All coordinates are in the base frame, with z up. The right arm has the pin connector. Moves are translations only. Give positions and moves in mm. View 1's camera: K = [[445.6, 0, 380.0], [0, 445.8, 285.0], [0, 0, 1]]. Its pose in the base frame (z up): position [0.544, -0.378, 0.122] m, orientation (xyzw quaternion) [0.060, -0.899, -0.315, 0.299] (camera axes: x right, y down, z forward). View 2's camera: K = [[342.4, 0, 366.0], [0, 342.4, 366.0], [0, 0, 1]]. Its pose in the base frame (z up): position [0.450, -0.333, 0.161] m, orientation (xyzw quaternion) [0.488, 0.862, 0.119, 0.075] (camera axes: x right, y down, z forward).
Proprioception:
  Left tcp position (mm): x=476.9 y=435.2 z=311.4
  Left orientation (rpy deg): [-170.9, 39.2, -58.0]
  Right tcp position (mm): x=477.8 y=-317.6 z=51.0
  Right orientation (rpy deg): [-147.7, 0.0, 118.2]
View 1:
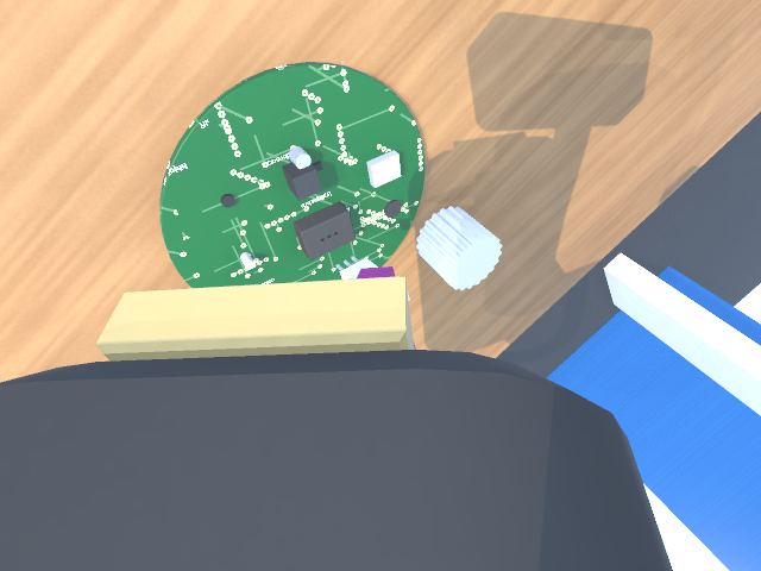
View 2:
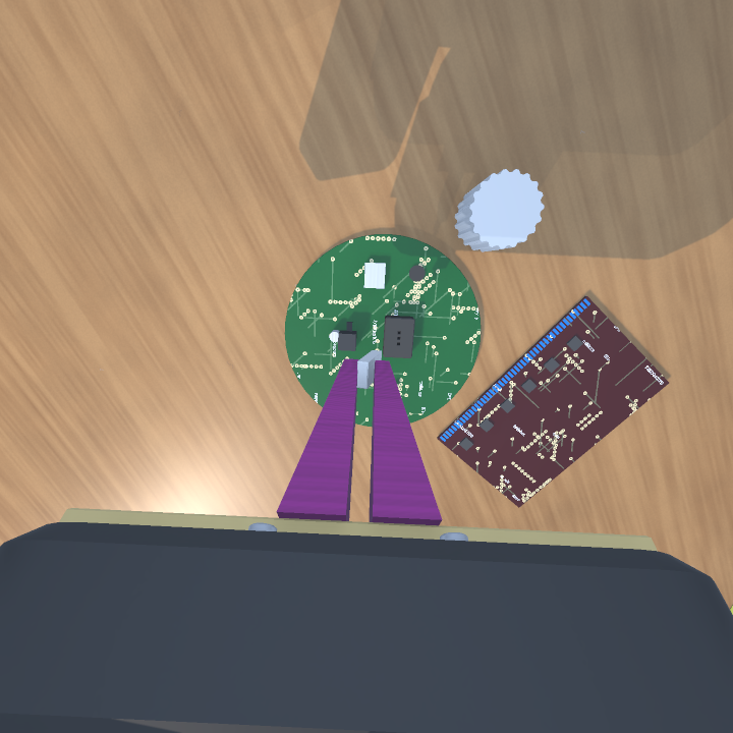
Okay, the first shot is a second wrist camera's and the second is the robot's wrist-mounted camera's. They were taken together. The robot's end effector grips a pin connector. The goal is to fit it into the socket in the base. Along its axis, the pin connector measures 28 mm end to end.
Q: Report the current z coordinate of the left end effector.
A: 311.4 mm
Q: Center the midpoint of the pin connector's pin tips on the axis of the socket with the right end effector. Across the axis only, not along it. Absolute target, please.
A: x=470.1 y=-311.6 z=51.0
